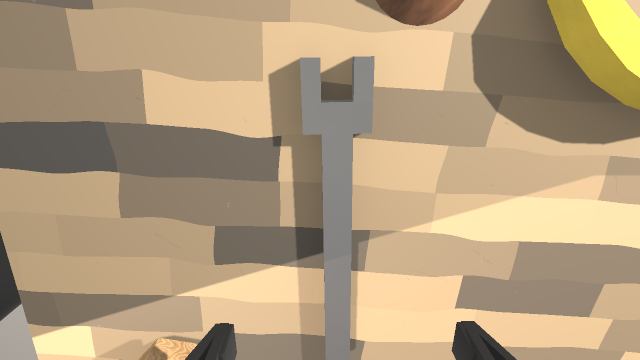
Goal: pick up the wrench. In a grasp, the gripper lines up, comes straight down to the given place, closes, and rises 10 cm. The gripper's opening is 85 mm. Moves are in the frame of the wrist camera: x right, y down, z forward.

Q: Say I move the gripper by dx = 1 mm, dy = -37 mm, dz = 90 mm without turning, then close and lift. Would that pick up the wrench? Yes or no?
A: Yes

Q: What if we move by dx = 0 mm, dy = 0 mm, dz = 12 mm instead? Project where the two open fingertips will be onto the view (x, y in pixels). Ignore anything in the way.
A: (242, 324) and (442, 322)

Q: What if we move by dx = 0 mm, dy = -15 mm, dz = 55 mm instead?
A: (261, 264) and (414, 263)

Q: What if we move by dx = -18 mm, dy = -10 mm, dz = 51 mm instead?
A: (226, 274) and (383, 273)

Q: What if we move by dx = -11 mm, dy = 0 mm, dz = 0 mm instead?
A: (207, 337) and (425, 335)

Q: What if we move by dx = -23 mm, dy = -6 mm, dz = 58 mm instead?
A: (221, 278) and (371, 277)

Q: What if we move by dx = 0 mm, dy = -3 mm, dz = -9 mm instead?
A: (229, 341) and (463, 339)

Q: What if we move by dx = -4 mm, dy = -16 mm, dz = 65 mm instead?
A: (257, 257) and (402, 255)

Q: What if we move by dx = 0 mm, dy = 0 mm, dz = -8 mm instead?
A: (229, 349) and (462, 347)
